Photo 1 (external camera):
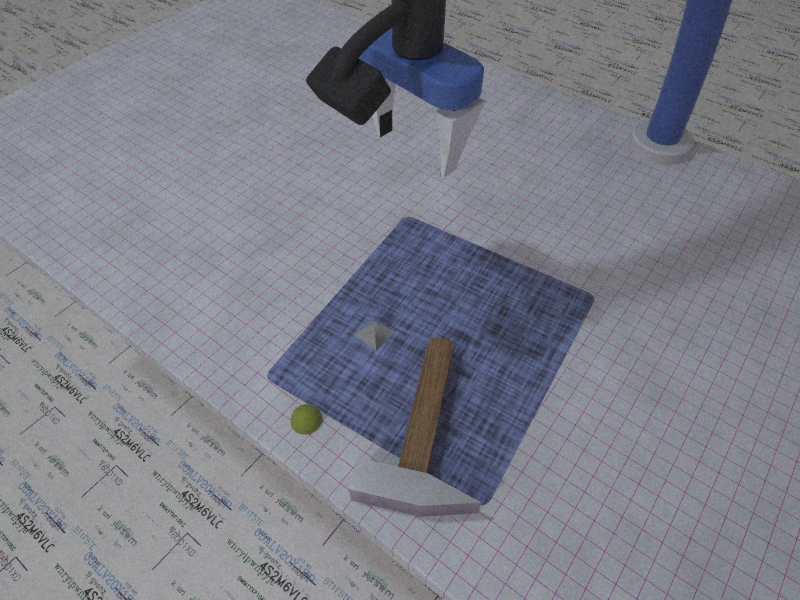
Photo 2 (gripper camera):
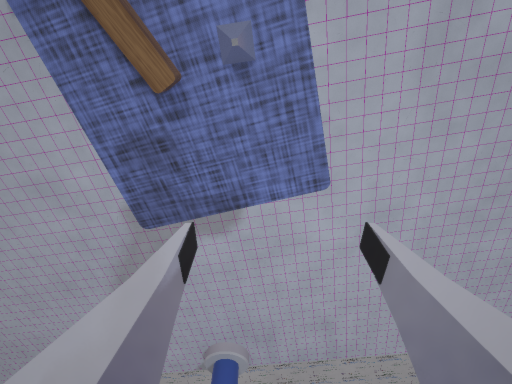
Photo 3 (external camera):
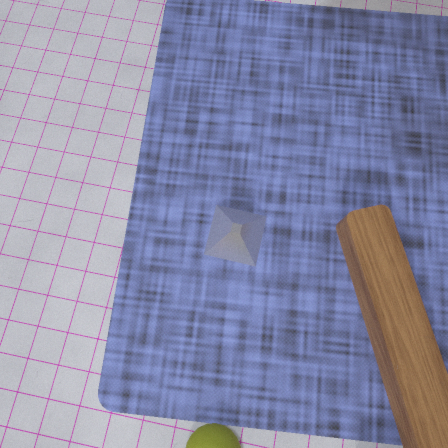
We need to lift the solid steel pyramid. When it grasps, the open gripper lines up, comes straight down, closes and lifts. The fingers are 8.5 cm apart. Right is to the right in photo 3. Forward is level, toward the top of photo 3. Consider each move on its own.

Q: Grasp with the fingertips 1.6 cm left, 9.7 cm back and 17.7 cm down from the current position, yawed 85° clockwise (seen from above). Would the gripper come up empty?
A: Yes

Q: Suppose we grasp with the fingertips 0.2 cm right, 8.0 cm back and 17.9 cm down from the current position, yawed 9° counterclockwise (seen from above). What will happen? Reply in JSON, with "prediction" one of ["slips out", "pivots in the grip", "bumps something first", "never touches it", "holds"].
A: {"prediction": "never touches it"}

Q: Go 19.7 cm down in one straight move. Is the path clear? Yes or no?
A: No

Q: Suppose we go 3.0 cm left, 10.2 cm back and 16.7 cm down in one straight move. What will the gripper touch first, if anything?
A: Nothing

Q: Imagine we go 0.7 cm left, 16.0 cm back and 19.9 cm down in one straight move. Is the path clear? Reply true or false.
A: false
